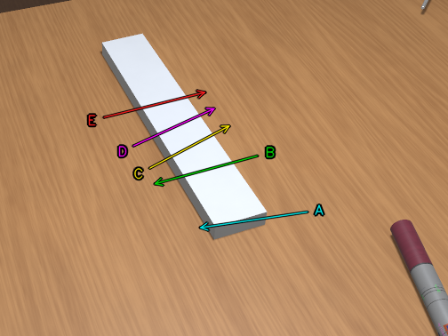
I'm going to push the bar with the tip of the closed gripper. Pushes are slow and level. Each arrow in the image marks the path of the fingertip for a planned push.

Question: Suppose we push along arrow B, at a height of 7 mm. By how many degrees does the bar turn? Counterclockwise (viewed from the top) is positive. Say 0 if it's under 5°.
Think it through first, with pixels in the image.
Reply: The push goes from (257, 155) to (155, 183).
In the image, it goes mostly left.
The center of mass is at (173, 122).
The push's line passes below the center of mass.
Pushing left, below the center of mass, turns it clockwise.
Answer: -31
